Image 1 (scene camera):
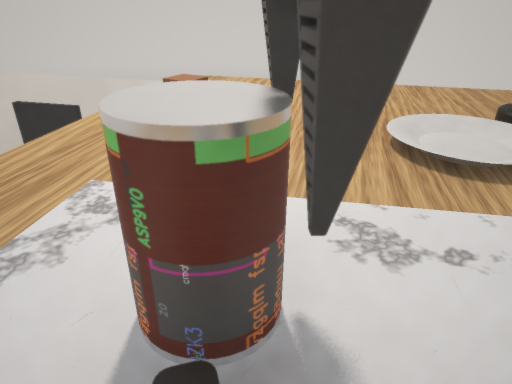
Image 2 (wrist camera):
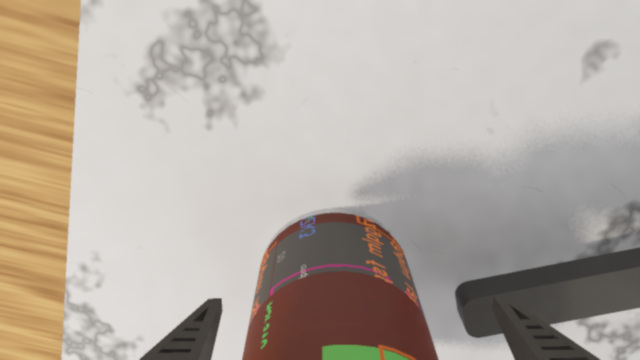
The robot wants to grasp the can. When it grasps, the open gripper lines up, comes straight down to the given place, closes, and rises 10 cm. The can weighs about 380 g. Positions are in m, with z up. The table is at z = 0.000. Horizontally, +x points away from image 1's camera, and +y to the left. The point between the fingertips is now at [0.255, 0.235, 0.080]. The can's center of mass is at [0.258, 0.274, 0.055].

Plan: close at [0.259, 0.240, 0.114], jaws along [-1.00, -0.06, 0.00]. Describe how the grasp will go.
The fingers miss it, and close on air.
